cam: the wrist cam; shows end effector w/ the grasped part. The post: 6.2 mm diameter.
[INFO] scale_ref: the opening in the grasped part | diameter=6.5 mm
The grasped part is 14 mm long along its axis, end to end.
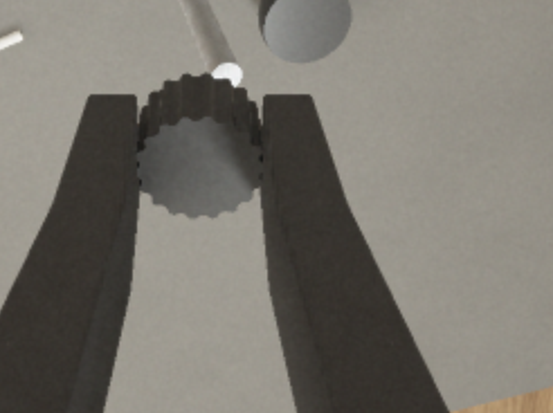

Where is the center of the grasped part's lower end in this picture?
[199, 123]
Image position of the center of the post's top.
[226, 76]
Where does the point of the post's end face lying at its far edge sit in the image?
[231, 88]
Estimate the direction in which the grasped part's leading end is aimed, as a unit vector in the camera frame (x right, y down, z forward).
[0.00, -0.57, 0.82]
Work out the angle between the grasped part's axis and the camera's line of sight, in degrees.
36°
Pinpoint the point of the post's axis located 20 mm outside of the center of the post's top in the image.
[252, 135]
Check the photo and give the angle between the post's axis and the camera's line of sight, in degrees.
35°
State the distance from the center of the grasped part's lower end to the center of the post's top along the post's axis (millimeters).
14.2 mm
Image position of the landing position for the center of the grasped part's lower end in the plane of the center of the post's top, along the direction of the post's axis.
[185, 82]
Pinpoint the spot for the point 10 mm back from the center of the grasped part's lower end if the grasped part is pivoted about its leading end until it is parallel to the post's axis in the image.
[211, 156]
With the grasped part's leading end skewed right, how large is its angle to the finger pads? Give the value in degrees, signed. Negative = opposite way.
0
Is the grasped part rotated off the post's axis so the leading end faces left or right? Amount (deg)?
Right, 11°
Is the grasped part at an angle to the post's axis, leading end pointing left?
No
